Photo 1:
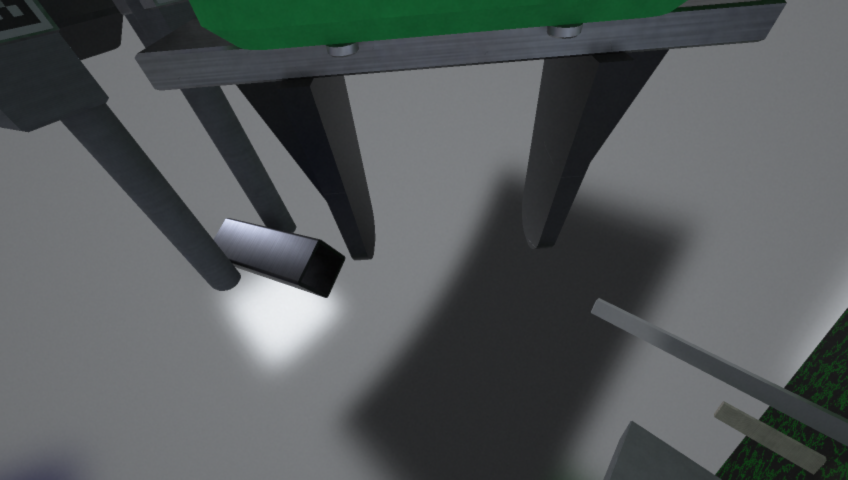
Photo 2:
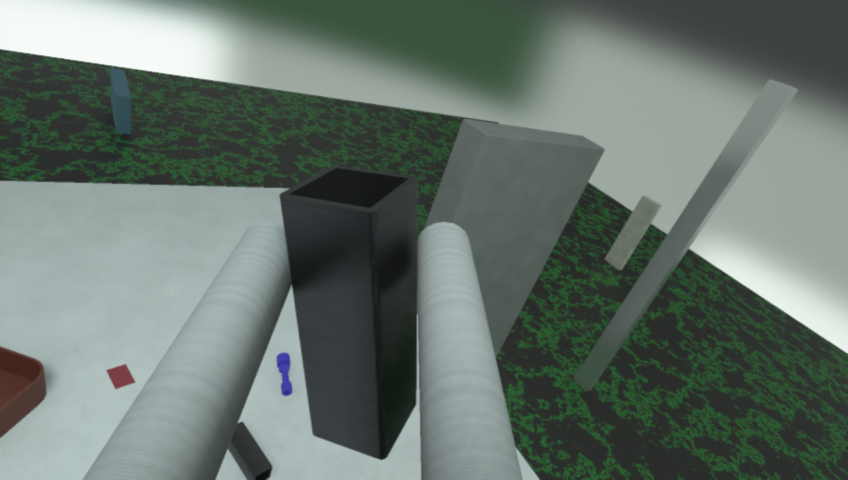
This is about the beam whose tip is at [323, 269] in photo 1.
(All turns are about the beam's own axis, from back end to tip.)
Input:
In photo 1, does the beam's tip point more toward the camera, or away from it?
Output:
Toward
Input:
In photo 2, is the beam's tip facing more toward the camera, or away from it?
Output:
Away
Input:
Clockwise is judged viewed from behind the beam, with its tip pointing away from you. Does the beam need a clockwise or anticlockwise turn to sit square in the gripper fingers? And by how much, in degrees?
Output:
23° anticlockwise
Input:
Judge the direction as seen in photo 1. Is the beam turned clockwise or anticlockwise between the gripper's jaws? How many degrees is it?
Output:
23° anticlockwise
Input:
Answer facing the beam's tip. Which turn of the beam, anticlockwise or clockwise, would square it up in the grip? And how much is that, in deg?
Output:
23° clockwise
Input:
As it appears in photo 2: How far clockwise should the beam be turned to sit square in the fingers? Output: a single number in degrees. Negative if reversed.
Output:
-23
